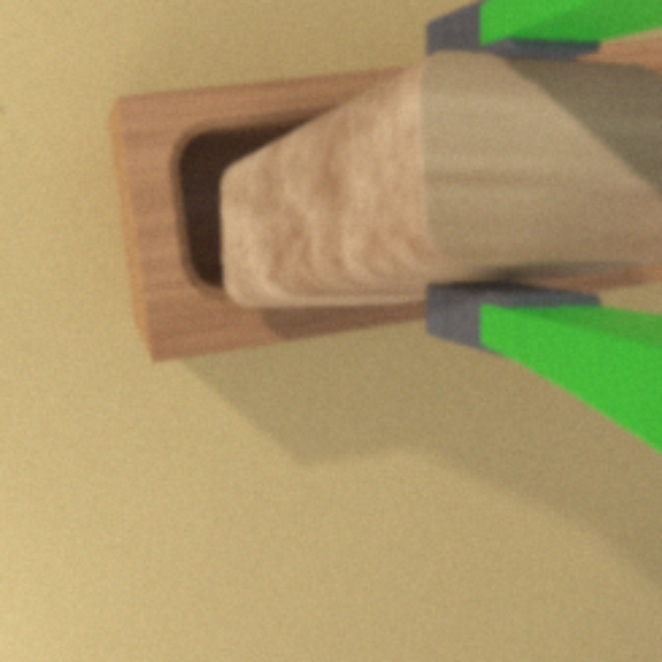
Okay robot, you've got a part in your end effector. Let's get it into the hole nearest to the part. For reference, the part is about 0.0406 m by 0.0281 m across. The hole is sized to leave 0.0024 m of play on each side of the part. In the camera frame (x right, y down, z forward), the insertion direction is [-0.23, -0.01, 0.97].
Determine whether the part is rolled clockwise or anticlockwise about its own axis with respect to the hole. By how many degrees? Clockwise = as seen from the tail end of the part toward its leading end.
7.5 deg clockwise
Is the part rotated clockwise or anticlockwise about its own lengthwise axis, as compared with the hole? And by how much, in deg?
7.5 deg clockwise
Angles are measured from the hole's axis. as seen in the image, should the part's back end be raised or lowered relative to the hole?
it should be lowered.
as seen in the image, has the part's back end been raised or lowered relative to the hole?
it's been raised.
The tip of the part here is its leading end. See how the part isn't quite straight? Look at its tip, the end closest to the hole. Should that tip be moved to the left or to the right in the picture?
Right
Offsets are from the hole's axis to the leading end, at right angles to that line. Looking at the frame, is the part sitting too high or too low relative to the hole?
Too low
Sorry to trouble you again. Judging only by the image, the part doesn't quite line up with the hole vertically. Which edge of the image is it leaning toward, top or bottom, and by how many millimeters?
Bottom, 7 mm
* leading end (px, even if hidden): (321, 234)
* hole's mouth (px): (296, 200)
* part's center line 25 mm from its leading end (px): (372, 217)
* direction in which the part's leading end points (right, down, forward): [-0.40, 0.14, 0.91]
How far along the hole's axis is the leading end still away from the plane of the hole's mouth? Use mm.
Unclear when looking along the axis: about 2 to 28 mm. A look from the side would settle it.
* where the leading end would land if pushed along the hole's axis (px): (313, 232)
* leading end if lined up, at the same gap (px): (304, 201)
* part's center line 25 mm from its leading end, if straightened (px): (349, 239)
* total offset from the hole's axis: 7 mm
